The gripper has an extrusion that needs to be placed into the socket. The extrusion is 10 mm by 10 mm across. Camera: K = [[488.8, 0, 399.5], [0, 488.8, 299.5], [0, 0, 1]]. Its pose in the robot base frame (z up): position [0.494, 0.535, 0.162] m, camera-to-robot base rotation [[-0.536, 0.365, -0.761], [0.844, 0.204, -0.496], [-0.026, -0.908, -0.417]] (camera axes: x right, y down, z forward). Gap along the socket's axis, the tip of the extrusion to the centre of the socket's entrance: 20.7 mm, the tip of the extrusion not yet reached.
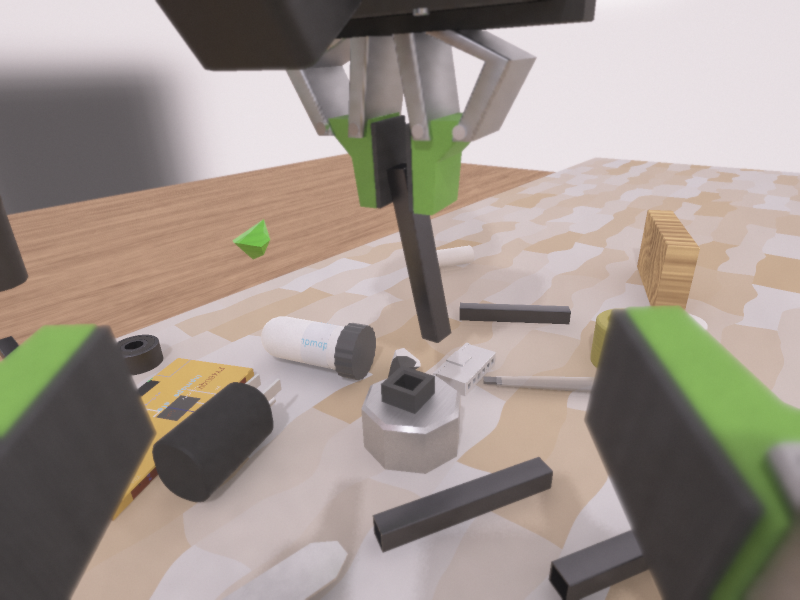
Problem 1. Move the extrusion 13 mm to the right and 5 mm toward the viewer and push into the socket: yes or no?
No. That move goes the wrong way. Tilt the extrusion's top 10° to the right, pivoting on its lower end. Roll it 12° anticlockwise, as seen from its top. Move the extrusion 13 mm to the left and 5 mm toward the viewer. Then slide it straight in.

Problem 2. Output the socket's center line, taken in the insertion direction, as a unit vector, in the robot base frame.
[0.00, 0.00, -1.00]

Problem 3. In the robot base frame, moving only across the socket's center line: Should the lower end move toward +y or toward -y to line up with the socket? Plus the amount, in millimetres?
-y, 9 mm

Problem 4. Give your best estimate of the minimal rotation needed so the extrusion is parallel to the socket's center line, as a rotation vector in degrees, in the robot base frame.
[-8, -6, 0]
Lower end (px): (436, 335)
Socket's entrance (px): (408, 380)
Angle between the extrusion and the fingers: 9°
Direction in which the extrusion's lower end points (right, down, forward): [0.20, 0.88, 0.43]
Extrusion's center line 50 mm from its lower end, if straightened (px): (437, 227)
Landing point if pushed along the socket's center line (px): (436, 374)
